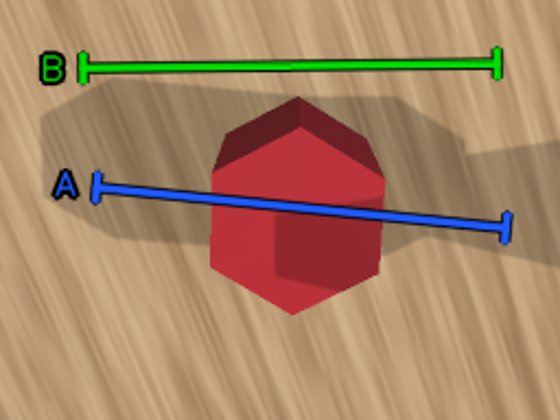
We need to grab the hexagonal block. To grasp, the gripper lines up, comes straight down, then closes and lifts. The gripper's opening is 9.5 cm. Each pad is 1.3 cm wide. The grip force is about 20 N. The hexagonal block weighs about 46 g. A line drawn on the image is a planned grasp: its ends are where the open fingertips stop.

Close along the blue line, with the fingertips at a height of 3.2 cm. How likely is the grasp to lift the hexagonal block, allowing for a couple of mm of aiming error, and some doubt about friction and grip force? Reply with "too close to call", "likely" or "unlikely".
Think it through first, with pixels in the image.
Open fingertips: [96, 187] and [506, 227]
Way in: clear.
The fingers overlap it by 0.9 cm from their tips.
Width at the pads: 3.7 cm
Once gripped, the pads press on it head-on.
Weight: about 46 g
Center of mass: [295, 197], 0.1 cm horizontally from the middle of where it's gripped
The pads can hold that.
Answer: likely
